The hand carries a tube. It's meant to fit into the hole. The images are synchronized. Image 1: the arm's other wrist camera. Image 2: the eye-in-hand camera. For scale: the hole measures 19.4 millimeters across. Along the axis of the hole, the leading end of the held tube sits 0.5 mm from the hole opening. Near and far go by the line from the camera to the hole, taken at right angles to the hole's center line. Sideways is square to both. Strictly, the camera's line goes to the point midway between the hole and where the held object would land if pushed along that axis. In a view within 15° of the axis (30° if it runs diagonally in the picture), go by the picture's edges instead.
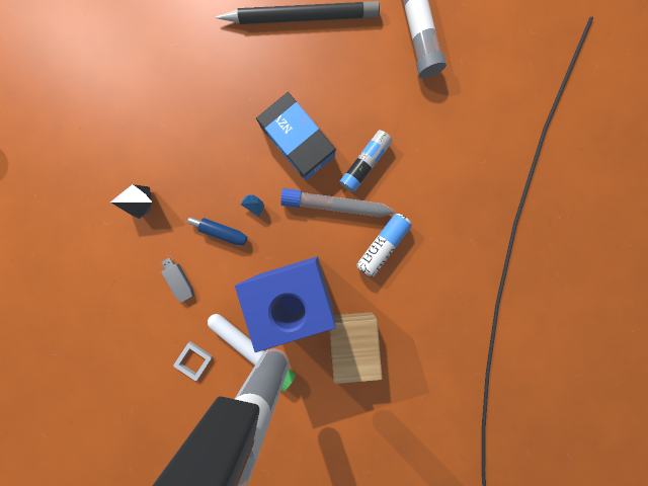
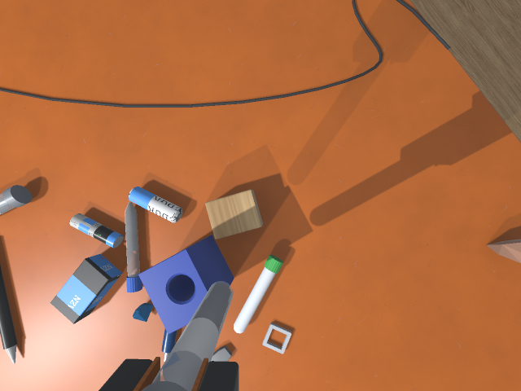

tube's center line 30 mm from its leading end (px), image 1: (262, 388)
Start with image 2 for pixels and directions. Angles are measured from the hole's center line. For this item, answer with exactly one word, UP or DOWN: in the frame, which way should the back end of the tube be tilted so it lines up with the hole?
UP
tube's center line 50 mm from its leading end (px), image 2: (202, 331)
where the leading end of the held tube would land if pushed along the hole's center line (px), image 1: (274, 362)
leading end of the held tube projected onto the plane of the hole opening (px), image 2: (221, 292)
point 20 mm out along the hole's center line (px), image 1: (283, 321)
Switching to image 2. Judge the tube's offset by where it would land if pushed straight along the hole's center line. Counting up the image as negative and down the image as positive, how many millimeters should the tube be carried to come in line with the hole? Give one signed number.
-2 mm
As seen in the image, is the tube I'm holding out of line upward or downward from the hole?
downward
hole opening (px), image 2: (181, 288)
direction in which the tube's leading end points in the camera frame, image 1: [0.03, -0.02, 1.00]
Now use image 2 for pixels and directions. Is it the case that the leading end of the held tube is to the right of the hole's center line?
yes
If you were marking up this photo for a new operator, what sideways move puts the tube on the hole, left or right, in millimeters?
Left, 29 mm
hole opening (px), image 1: (288, 312)
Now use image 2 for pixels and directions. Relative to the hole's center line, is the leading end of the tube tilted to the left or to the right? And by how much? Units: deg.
left, 2°
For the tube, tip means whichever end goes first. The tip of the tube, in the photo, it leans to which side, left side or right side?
left
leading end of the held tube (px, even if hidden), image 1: (274, 362)
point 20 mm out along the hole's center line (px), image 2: (169, 299)
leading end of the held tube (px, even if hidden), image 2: (221, 292)
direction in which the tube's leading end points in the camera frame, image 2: [0.03, -0.02, 1.00]
